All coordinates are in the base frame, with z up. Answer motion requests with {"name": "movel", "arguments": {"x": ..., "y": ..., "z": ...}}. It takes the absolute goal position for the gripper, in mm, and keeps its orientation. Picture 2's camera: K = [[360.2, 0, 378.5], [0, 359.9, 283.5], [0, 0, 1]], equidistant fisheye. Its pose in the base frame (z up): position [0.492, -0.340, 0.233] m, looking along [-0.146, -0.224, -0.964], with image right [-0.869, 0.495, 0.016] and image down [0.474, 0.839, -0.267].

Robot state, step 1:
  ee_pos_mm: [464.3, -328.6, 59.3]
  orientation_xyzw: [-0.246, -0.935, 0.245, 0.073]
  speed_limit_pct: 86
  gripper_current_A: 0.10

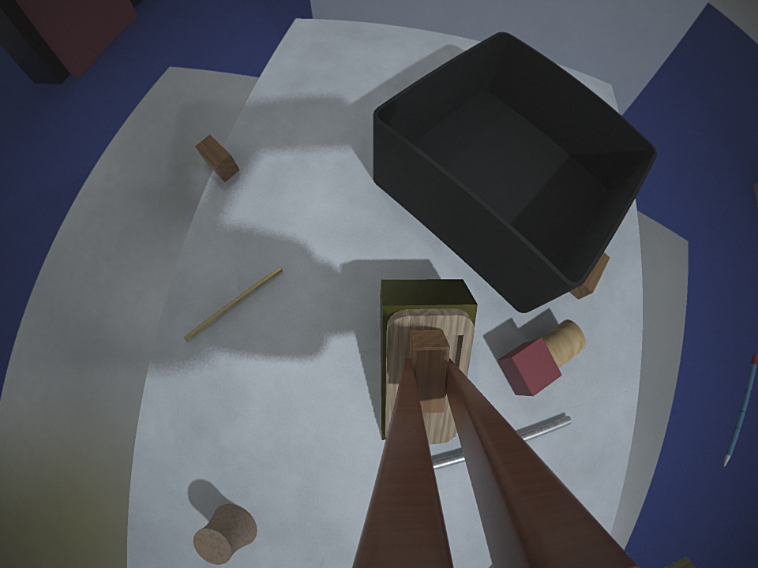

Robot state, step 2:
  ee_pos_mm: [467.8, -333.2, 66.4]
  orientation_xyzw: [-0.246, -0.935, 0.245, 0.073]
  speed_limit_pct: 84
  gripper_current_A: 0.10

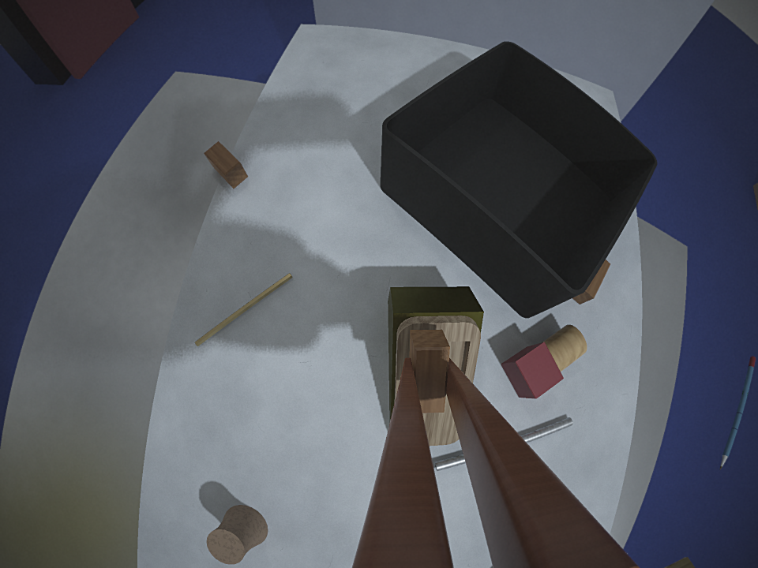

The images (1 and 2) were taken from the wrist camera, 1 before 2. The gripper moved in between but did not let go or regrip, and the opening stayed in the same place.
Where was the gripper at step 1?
[464.3, -328.6, 59.3]
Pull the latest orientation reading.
[-0.246, -0.935, 0.245, 0.073]
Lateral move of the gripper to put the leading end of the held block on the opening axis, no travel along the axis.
{"name": "movel", "arguments": {"x": 458.5, "y": -318.1, "z": 59.3}}
